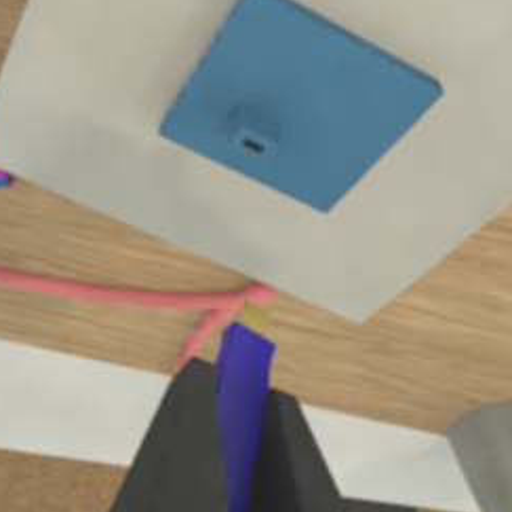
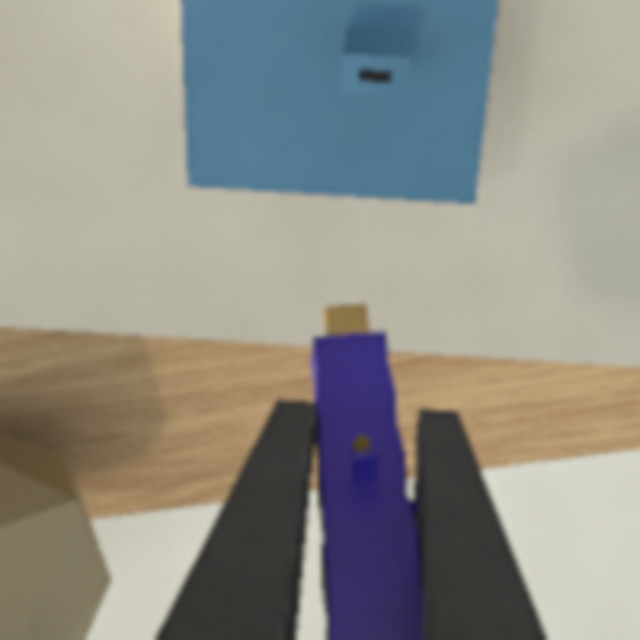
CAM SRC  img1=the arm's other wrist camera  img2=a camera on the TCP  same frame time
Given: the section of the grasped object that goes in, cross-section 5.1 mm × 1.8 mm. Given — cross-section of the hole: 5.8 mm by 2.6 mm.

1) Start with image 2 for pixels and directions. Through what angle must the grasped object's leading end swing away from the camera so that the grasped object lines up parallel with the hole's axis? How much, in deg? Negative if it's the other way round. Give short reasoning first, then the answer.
If it were straight, the grasped object would be seen about 49° from end-on
It's seen about 46° from end-on
Its back end leans 49 - 46 = 3° closer to the camera, so its leading end points farther from the camera
Answer: -3

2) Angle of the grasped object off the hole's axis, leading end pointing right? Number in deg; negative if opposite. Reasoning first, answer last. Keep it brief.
Leading end at (345, 310)
20 mm back along its center line: (362, 487)
If it were straight, that would be at (329, 495)
The difference has a component of 32.6 px right
At about 10.71 px/mm, that's 32.6 / 10.71 = 3.0 mm
Its back end leans asin(3.0 / 20) = 9° that way, so its leading end points left
Answer: -9

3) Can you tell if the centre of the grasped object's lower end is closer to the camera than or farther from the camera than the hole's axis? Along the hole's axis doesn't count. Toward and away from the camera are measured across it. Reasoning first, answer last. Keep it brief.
Image 2: leading end at (345, 310), hole at (375, 76)
Image 1: leading end at (256, 307), hole at (253, 146)
Let g be the gap along the axis, d the offset away from image 2's camera, and s the offset to the right in image 2
s ≈ -1.7 mm
In image 2 it looks 26.9 mm out along the axis: 0.55 g + 0.83 d + 0.01 s = 26.9
In image 1 it looks 27.7 mm out along the axis: 0.68 g - 0.65 d - 0.33 s = 27.7
Solving: g = 43.4 mm, d = 3.7 mm
Answer: farther

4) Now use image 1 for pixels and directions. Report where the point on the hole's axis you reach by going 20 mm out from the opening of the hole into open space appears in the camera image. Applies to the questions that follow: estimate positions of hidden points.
(247, 208)

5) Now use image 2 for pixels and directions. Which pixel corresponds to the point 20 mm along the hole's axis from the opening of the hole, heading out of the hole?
(370, 154)

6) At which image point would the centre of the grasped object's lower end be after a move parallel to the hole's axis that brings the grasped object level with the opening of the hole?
(364, 92)

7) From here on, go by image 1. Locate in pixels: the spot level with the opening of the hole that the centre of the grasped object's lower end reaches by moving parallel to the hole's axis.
(266, 140)
